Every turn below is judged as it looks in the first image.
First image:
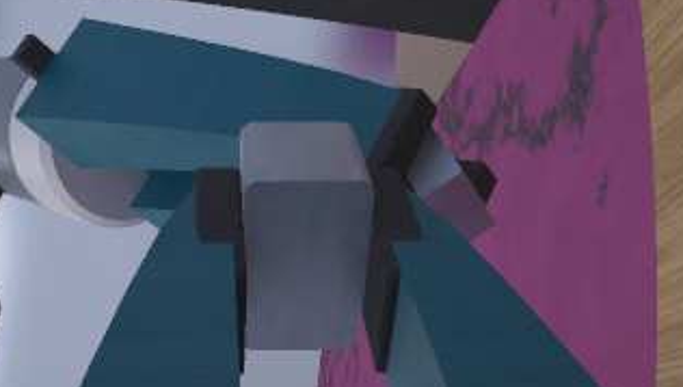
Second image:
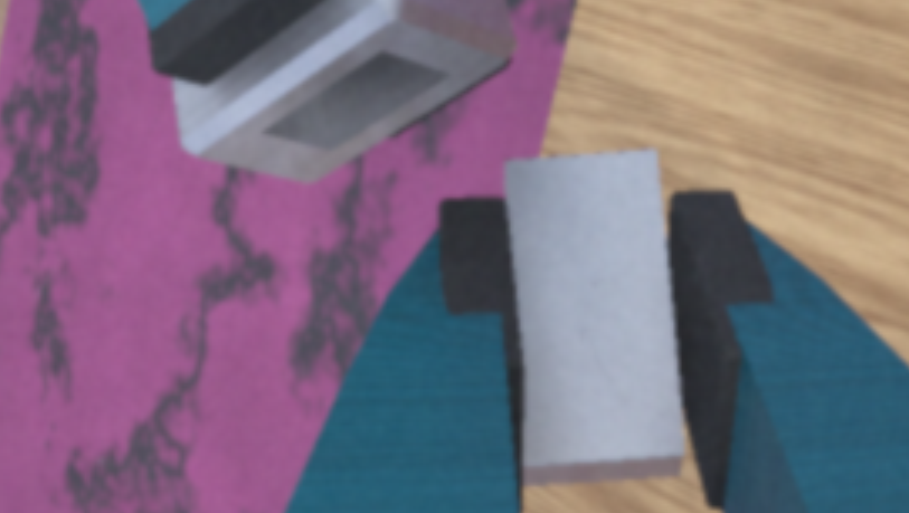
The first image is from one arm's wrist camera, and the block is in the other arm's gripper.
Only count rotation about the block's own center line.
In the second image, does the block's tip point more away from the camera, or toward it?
away
